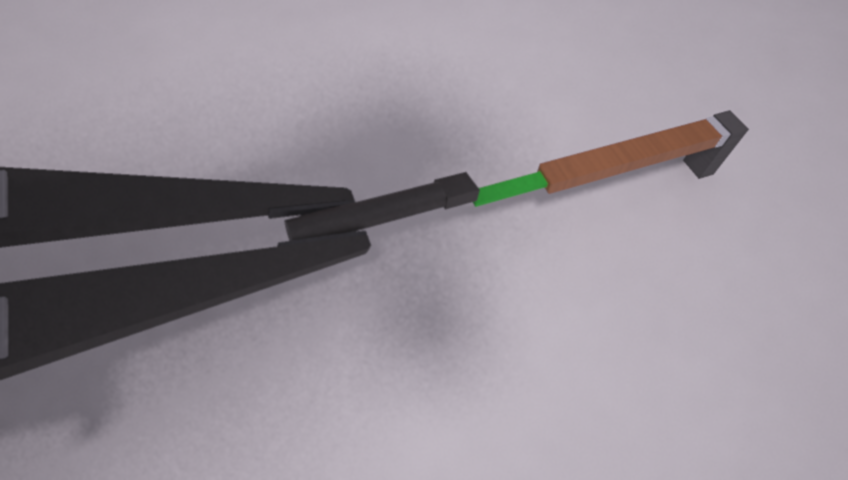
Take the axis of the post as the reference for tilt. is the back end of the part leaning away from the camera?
no
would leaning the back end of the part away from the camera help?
yes
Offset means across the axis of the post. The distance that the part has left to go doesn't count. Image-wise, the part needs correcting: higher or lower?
Lower
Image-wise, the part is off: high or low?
High
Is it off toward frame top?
Yes
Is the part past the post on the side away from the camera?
No
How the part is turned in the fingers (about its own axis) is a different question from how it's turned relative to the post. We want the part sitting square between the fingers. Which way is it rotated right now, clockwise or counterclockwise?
Right now it's rotated counterclockwise, by 11°.
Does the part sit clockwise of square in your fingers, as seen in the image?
No
